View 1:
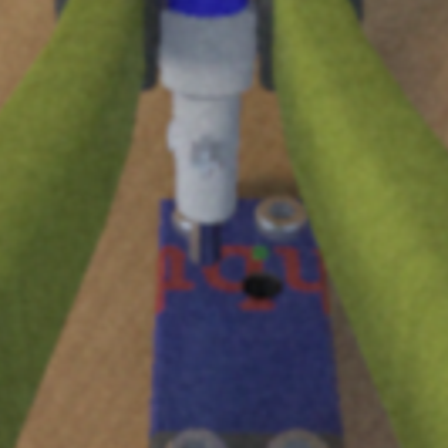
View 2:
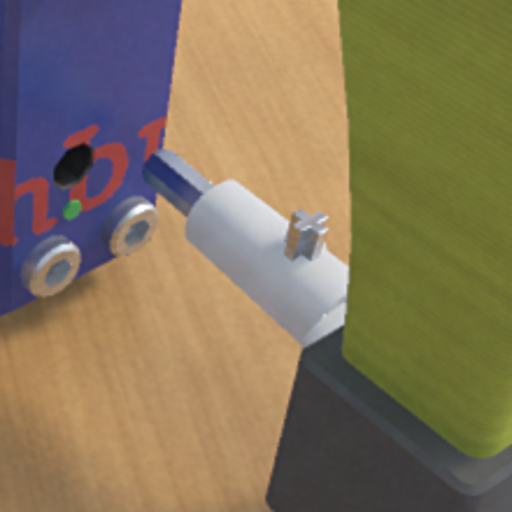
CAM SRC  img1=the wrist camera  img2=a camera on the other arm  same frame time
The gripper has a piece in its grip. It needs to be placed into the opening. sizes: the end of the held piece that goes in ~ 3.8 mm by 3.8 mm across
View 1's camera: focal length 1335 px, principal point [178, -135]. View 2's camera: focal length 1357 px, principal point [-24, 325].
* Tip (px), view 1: [206, 259]
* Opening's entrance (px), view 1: [261, 285]
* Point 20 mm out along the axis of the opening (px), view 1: [265, 149]
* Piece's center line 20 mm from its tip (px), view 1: [207, 115]
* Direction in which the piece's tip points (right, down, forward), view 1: [0.00, 0.91, 0.41]
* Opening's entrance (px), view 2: [73, 166]
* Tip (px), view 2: [154, 163]
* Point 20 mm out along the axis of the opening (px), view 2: [220, 287]
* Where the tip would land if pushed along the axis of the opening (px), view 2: [127, 141]
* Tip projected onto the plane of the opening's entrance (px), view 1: [206, 284]
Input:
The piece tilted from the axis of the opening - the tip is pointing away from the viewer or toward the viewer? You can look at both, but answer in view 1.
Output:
Toward
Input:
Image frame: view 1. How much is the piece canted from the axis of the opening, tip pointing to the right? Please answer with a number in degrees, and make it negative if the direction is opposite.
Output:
0
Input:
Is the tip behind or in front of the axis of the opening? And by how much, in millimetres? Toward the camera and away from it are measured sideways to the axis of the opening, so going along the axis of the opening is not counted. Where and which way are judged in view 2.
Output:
4 mm behind
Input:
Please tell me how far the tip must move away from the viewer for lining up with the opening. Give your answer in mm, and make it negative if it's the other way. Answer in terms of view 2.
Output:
-4
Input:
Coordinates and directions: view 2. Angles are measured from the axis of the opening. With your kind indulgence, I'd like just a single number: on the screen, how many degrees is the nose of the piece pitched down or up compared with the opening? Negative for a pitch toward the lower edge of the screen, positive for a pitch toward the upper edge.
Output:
+2°
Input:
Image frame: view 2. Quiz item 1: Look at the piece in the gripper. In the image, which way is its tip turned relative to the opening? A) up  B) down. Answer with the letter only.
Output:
A
